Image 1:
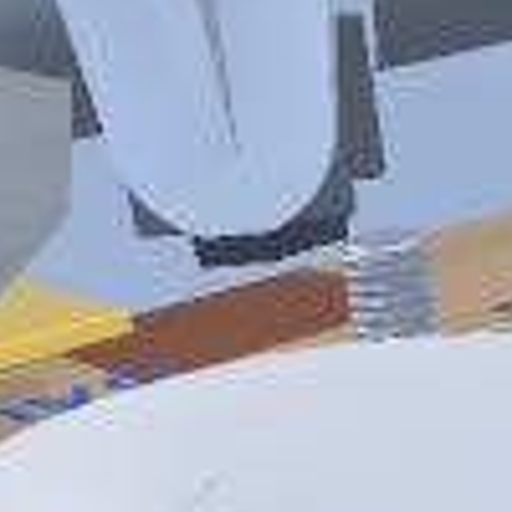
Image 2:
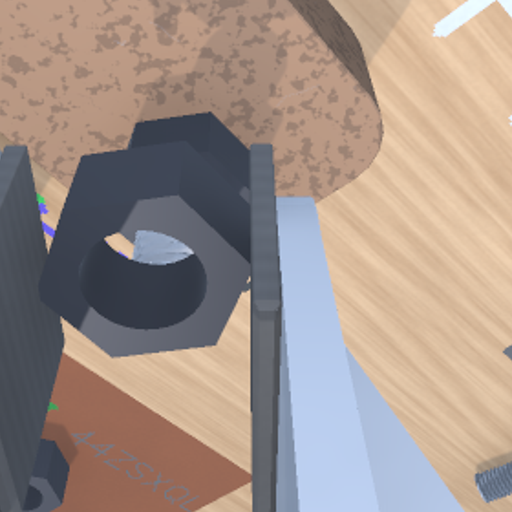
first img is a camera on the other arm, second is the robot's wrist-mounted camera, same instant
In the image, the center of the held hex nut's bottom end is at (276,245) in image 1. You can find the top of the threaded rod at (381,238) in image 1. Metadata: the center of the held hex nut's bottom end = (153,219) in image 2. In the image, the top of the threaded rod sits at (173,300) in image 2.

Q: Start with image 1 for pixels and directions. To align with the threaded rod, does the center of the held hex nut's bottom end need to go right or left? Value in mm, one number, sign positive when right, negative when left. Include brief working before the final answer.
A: Leading end at (276,245), threaded rod at (381,238)
Gap along the axis ≈ 0.7 mm
Pushed straight on, it lands at (277,251)
Its miss has a component of 105.0 px left
Scale that way ≈ 9.31 px/mm
Offset = 105.0 / 9.31 = 11.3 mm
So: 11.3
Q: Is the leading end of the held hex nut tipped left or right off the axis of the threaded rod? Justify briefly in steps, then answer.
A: Leading end at (276,245)
10 mm back along its center line: (252,151)
If it were straight, that would be at (258,150)
The difference has a component of 6.2 px left
At about 9.53 px/mm, that's 6.2 / 9.53 = 0.7 mm
Its back end leans asin(0.7 / 10) = 4° that way, so its leading end points right
So: Right
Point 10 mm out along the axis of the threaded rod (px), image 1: (366,143)
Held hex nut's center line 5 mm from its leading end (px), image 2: (147,254)
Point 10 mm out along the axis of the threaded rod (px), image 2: (164,384)
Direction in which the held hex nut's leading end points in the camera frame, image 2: [0.01, -0.47, 0.88]
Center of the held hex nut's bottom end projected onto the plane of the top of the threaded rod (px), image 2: (154,214)
